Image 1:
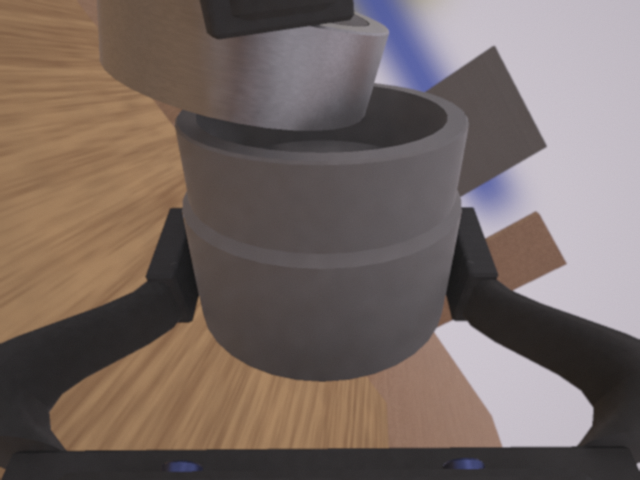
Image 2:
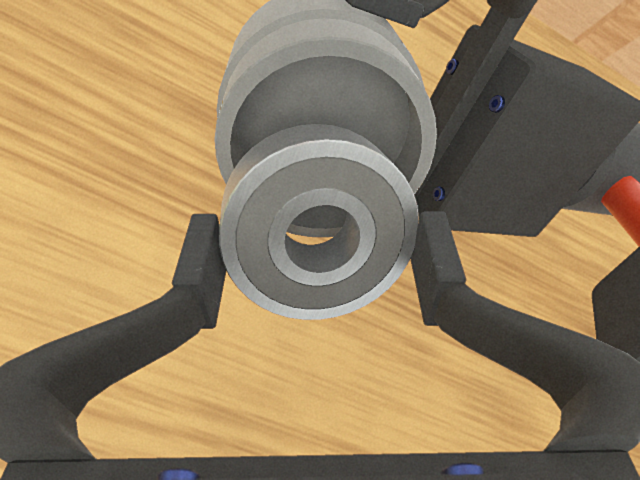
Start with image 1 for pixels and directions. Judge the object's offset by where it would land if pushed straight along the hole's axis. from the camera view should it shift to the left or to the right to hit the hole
to the right
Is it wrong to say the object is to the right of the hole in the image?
Yes
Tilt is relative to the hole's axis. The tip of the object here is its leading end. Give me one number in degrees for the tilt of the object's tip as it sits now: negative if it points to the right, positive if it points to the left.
+13°
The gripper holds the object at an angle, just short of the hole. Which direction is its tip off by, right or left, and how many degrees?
Left, 13 degrees
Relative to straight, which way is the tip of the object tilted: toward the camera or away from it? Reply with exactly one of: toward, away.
away
